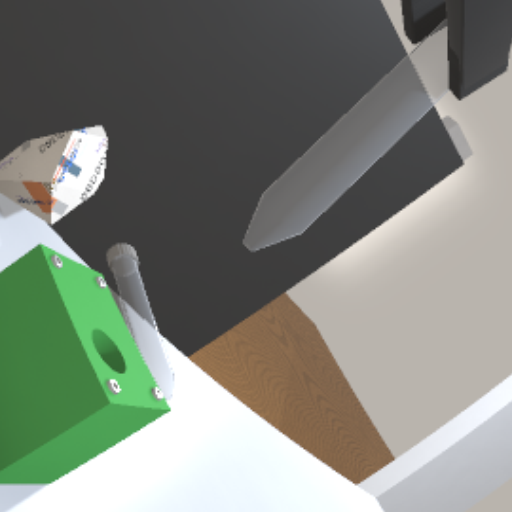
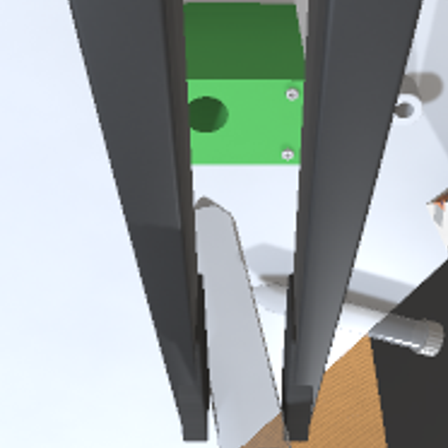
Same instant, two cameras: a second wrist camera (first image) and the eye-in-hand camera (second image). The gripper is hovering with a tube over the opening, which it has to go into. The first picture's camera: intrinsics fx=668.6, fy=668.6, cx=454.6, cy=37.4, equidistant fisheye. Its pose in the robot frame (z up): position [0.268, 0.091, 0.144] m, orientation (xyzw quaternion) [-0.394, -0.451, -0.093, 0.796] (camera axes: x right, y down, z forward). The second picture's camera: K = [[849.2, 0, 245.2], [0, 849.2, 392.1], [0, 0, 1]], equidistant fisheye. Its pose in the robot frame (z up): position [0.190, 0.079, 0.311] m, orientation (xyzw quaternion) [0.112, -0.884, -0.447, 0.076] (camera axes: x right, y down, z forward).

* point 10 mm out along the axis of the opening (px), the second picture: [205, 131]
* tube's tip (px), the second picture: [203, 201]
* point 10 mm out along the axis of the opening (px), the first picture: [132, 335]
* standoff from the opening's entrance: 57.6 mm
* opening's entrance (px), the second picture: [205, 115]
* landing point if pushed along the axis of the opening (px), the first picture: [95, 349]
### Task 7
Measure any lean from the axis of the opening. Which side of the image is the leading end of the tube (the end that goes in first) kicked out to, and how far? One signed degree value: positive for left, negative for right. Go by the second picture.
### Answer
7°
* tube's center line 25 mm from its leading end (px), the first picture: [309, 187]
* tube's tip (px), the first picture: [247, 246]
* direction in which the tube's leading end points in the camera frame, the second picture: [-0.15, -0.72, 0.68]
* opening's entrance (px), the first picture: [108, 351]
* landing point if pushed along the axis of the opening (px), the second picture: [203, 96]
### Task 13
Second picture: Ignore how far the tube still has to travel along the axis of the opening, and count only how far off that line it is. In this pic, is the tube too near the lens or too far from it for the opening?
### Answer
Too near
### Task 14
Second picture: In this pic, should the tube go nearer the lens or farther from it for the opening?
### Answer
Farther
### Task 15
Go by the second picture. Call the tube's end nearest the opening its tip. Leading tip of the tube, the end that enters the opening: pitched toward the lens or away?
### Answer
Away
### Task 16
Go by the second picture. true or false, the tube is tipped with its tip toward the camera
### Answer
false
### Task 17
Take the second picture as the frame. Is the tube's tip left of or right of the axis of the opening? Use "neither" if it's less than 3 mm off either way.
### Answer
neither
